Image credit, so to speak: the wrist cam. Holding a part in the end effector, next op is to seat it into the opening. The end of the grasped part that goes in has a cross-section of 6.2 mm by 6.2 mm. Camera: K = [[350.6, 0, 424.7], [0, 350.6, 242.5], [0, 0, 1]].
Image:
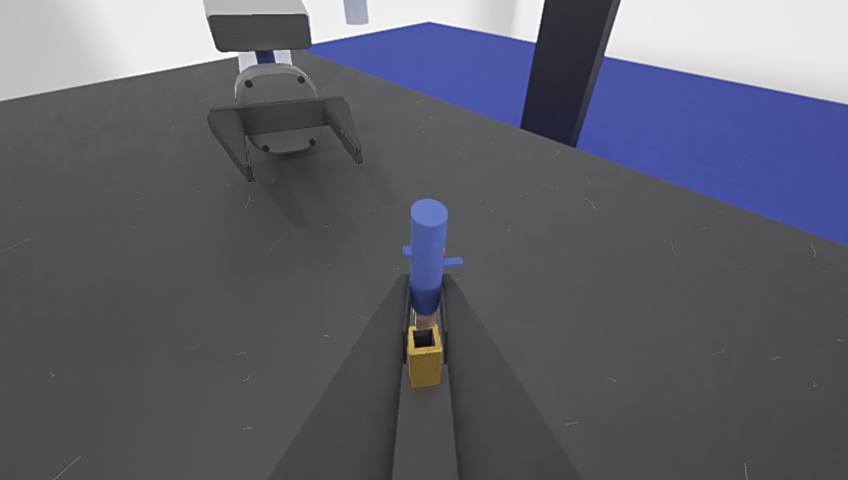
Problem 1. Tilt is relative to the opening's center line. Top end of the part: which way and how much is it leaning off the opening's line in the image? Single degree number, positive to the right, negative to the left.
2°

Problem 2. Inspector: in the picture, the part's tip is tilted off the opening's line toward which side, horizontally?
Left

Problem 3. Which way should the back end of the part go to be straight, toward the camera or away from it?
Away from the camera, by 3°.

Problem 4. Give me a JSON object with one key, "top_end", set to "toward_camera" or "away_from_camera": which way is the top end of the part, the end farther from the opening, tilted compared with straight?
{"top_end": "toward_camera"}

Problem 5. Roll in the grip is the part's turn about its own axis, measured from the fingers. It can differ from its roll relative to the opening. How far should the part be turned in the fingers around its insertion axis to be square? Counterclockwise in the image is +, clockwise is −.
-11°
